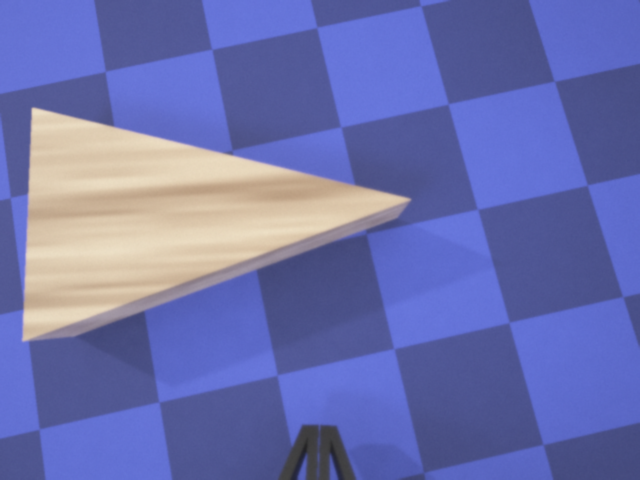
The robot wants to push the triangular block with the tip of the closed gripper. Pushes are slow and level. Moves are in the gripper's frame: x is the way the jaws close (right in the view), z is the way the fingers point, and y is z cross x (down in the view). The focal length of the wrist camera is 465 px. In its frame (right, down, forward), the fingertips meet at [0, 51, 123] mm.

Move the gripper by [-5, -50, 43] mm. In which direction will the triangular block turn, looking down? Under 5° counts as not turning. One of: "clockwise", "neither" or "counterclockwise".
counterclockwise

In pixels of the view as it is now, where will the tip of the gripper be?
[307, 188]

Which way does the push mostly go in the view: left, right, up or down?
up

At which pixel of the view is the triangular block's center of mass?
[170, 221]

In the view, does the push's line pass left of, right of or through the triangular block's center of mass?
Right of it
